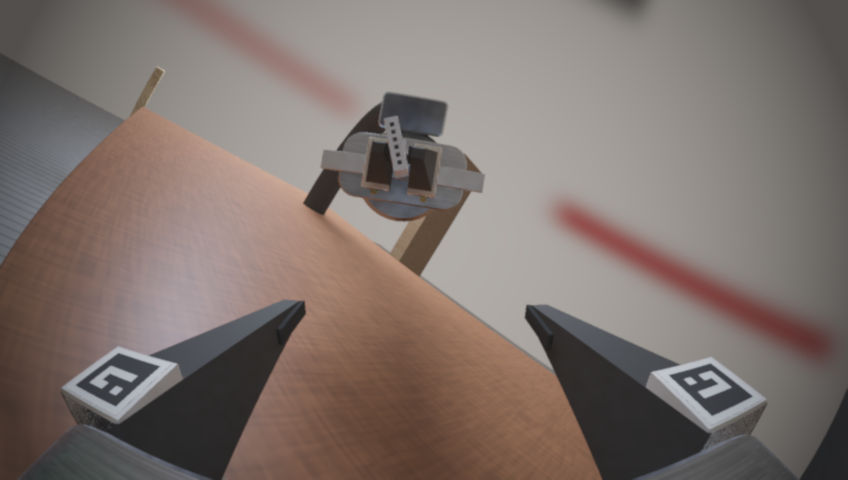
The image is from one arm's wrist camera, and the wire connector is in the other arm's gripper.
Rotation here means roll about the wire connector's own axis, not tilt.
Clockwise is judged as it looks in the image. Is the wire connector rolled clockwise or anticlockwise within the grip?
anticlockwise
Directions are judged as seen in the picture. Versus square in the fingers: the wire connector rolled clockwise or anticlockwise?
anticlockwise
